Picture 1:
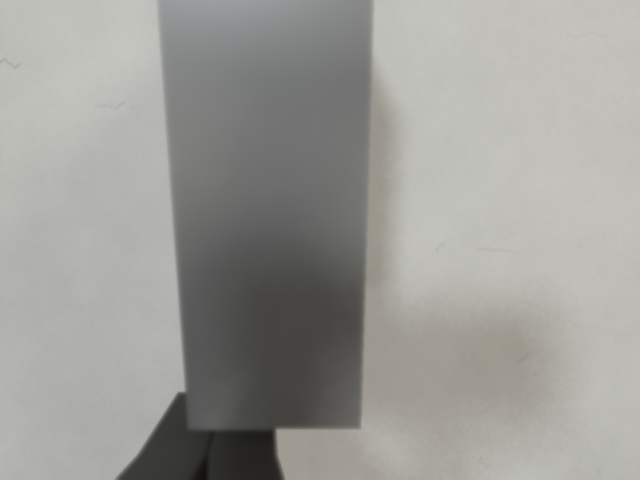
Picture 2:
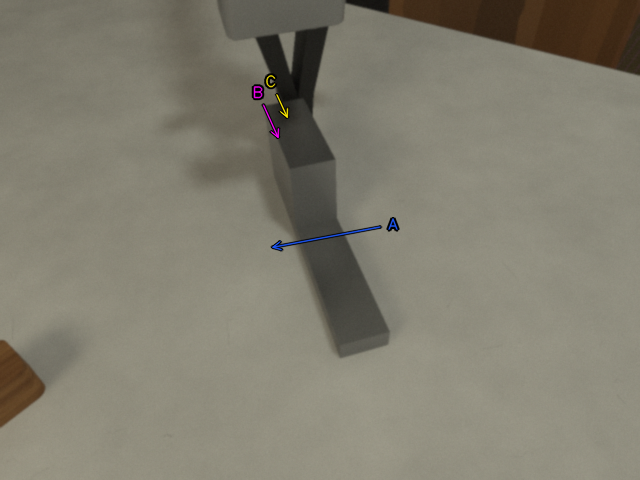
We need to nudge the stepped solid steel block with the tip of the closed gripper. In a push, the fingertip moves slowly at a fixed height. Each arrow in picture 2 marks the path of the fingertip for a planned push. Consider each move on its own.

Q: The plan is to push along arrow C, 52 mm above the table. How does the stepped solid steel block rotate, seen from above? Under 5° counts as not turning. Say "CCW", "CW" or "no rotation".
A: no rotation

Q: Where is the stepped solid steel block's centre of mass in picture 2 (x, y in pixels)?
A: [307, 190]

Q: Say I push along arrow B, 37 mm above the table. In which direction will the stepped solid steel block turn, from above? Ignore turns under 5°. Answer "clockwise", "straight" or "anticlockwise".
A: straight
